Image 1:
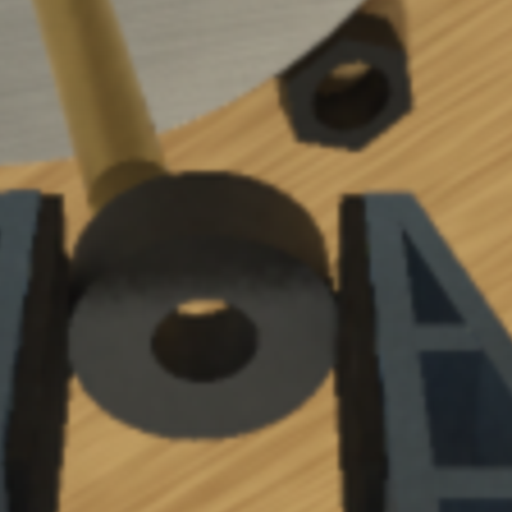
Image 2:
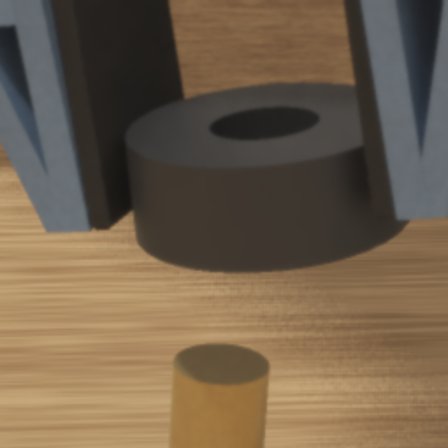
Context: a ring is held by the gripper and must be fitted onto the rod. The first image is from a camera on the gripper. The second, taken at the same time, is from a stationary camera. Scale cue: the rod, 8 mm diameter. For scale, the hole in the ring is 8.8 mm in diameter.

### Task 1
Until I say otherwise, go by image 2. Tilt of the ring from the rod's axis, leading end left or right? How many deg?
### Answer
Right, 8°

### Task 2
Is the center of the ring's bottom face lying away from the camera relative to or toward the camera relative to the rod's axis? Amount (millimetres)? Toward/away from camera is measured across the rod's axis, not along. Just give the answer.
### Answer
0 mm

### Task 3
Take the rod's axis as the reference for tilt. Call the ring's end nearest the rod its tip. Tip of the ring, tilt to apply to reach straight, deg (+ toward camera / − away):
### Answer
-4°

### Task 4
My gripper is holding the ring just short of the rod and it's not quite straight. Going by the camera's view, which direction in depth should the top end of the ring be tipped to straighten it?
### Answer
Toward the camera
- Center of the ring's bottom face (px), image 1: (198, 273)
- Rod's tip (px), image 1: (131, 195)
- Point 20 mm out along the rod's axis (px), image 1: (177, 344)
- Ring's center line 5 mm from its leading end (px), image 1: (202, 312)
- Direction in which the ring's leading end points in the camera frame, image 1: [-0.06, -0.59, 0.81]
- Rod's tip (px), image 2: (221, 364)
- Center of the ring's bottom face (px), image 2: (273, 226)
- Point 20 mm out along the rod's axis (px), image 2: (235, 137)
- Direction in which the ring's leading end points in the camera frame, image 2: [0.12, 0.91, 0.39]
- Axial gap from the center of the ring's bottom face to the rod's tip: 13 mm
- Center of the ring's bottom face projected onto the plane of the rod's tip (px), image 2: (263, 368)
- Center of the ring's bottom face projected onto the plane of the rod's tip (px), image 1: (168, 182)

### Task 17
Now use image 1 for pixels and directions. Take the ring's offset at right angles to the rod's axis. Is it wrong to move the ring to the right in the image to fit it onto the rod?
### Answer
Yes

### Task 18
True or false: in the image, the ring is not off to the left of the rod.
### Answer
True
